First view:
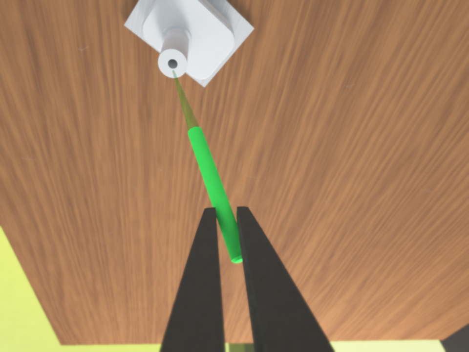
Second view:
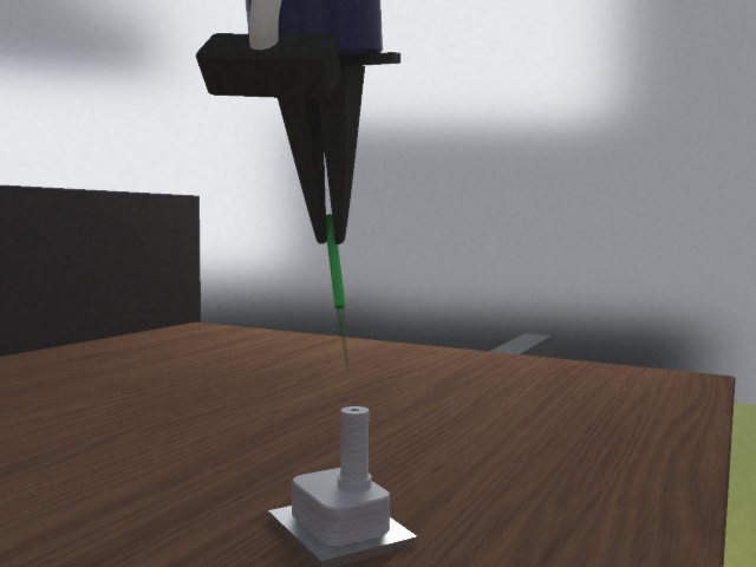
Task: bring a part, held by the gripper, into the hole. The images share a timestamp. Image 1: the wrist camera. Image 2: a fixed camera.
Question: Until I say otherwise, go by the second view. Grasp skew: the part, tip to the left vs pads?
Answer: No
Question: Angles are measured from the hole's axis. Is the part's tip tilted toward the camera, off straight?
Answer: Yes.
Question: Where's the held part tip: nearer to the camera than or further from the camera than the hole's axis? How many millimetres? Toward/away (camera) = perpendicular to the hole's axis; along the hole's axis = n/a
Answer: Nearer, 4.2 mm
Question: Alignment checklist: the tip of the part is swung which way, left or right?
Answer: right
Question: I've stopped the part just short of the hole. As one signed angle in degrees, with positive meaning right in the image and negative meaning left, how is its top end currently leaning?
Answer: -8°
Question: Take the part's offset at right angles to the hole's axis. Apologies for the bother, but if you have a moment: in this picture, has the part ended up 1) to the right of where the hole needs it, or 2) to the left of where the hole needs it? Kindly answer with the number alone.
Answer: 2
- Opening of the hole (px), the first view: (172, 63)
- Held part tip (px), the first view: (173, 70)
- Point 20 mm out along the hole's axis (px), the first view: (170, 77)
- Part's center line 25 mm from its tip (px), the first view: (185, 105)
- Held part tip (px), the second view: (348, 372)
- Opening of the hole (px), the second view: (354, 410)
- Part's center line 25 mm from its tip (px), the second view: (343, 331)
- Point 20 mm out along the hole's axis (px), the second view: (355, 377)
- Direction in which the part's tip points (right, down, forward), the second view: [0.13, 0.94, -0.31]
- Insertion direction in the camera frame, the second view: [-0.01, 1.00, 0.09]
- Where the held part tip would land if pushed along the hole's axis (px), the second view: (347, 411)
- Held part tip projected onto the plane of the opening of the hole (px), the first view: (176, 54)
